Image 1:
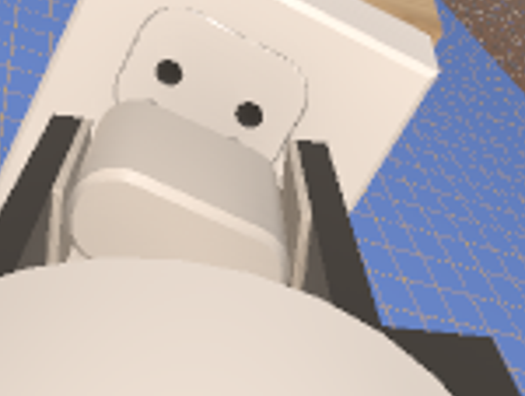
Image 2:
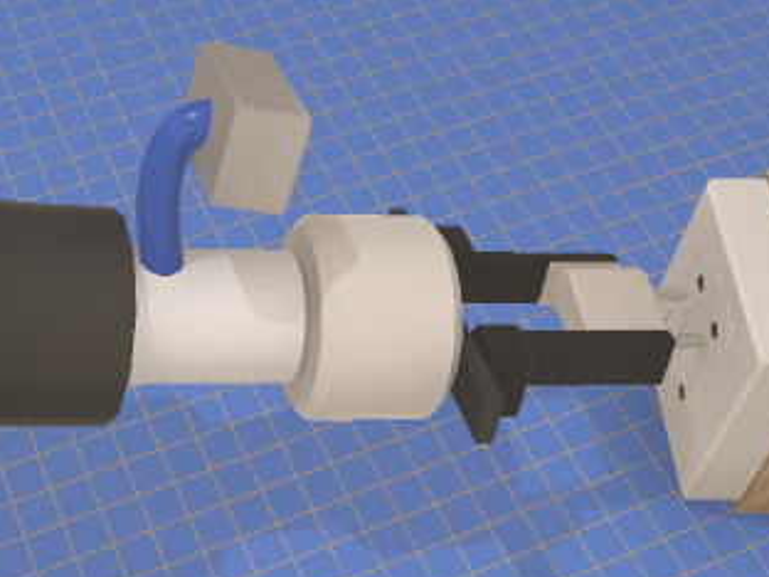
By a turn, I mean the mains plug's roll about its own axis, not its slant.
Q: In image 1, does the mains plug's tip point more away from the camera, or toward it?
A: away
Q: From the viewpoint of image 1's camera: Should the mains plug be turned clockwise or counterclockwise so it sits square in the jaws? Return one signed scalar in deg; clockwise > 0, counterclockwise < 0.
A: -20
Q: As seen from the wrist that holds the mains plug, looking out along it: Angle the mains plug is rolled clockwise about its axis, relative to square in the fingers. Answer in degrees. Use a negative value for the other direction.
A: 20
